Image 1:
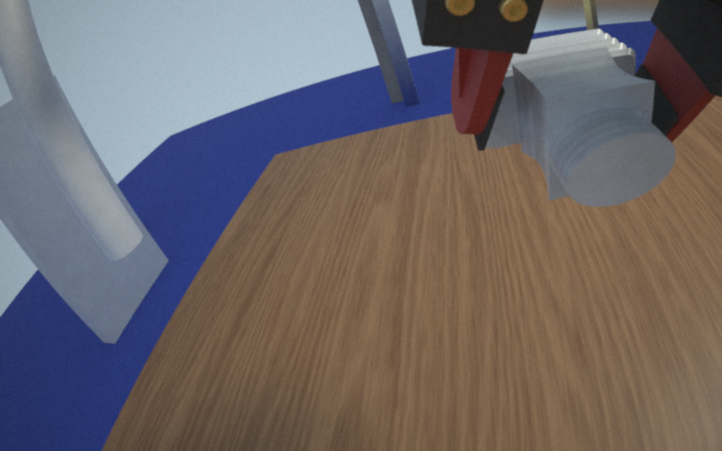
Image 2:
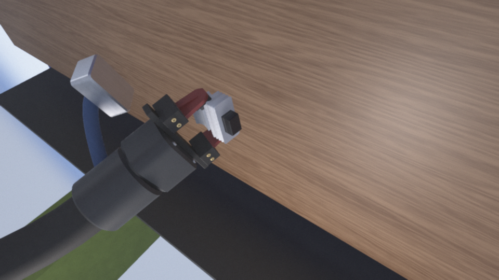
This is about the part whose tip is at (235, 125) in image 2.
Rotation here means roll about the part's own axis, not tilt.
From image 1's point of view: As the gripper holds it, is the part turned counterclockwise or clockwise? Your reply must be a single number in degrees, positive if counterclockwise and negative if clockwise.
18

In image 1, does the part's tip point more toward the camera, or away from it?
away
